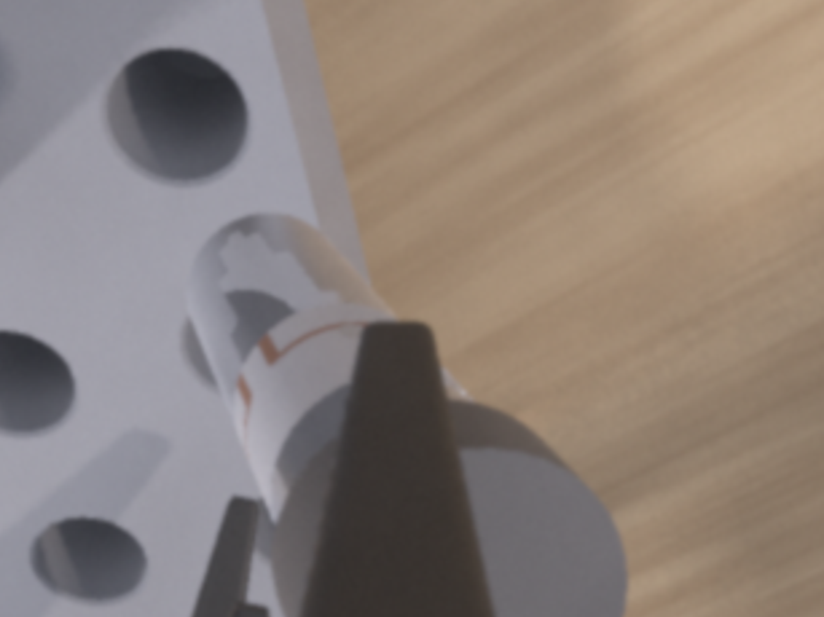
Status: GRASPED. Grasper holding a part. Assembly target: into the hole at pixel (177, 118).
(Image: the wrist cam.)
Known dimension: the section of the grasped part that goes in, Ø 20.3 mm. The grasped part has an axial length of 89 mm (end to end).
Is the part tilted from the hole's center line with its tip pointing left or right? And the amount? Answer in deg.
Left, 9 degrees

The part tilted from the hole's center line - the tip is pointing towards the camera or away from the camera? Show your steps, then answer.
Tip at (266, 290)
30 mm back along its center line: (310, 360)
If it were straight, that would be at (246, 432)
The difference has a component of 72.8 px towards the camera
At about 7.49 px/mm, that's 72.8 / 7.49 = 9.7 mm
Its tail end leans asin(9.7 / 30) = 19° that way, so its tip points away from the camera
=> Away
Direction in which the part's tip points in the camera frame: [-0.24, -0.37, 0.90]
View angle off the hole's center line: 26 degrees
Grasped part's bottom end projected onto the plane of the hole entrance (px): (286, 143)
